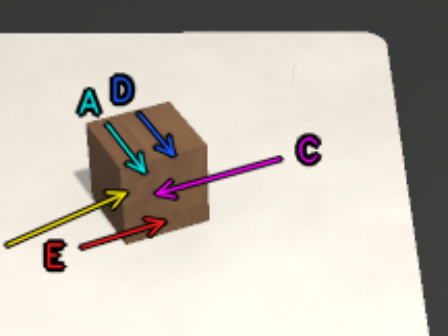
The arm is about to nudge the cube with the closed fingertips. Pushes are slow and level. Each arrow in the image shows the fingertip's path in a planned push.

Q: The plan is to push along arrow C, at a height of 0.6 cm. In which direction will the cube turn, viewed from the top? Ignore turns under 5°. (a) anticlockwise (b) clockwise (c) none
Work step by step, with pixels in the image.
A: The push goes from (280, 159) to (157, 193).
In the image, it goes mostly left.
The center of mass is at (147, 172). Projected to the push's height, it's at (149, 195).
The push's line passes through the center of mass.
Pushing left, through the center of mass, slides it with almost no turn.
Answer: c
